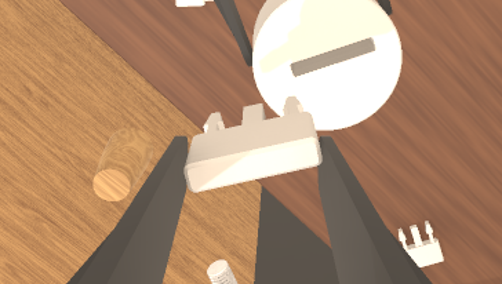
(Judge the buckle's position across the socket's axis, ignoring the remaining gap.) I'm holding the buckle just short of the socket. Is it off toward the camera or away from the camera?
It's off away from the camera.

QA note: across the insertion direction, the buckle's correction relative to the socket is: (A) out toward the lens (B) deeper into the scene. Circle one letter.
A

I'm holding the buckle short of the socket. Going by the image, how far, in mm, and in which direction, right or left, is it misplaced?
29 mm, left

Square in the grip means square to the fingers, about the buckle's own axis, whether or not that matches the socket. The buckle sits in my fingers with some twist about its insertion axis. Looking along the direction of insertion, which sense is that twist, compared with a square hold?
Counterclockwise

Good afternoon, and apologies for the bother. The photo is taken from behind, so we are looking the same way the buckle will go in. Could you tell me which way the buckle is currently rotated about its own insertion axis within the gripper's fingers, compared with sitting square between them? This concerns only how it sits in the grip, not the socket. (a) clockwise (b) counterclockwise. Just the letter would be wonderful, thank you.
b

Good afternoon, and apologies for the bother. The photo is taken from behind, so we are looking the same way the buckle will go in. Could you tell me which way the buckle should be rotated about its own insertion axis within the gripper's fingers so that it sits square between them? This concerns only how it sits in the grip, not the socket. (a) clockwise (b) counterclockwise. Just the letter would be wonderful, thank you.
a

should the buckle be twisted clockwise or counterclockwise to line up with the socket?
counterclockwise

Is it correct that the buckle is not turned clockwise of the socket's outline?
No

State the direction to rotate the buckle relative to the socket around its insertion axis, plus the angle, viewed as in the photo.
counterclockwise, 7°

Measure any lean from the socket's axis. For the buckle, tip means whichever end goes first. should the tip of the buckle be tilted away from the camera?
no

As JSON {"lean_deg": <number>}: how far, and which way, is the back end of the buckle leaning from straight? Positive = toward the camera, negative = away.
{"lean_deg": 5}
